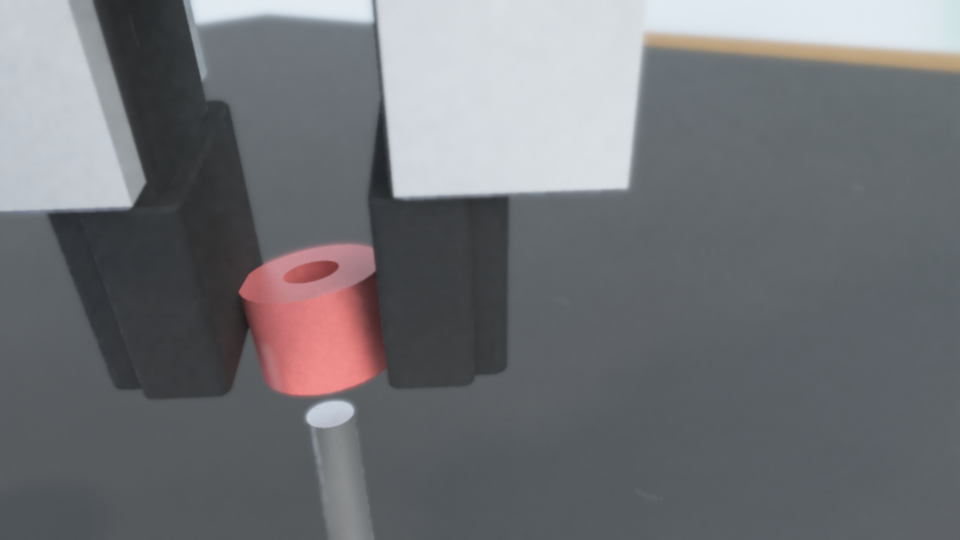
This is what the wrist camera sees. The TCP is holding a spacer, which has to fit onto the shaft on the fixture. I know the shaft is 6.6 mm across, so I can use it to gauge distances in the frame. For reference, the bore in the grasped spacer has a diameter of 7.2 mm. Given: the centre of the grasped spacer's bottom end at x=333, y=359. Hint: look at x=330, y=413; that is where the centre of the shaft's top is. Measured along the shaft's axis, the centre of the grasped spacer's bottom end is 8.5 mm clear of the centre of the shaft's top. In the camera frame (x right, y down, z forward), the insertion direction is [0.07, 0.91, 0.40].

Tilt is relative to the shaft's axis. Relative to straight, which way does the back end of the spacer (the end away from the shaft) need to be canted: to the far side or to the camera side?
Camera side

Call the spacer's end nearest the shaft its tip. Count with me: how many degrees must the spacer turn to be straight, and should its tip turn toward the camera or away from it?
3 degrees, away from the camera.

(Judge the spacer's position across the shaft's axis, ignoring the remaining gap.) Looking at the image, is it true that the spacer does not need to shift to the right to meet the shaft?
Yes

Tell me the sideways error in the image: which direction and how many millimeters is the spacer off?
Right, 1.6 mm

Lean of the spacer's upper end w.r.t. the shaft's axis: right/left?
Left

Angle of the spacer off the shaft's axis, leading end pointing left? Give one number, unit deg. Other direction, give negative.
-5

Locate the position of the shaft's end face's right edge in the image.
x=353, y=409

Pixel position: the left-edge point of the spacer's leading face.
x=264, y=377

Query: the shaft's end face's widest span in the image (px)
48

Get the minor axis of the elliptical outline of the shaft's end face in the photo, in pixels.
25

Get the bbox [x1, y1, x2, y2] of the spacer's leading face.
[264, 327, 401, 396]

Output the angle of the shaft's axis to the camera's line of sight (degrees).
58

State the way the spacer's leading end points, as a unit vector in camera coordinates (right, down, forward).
[0.16, 0.91, 0.38]

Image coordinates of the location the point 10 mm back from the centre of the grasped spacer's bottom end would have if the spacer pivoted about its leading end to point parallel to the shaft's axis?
x=322, y=292

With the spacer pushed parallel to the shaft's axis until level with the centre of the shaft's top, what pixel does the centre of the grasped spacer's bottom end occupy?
x=342, y=412
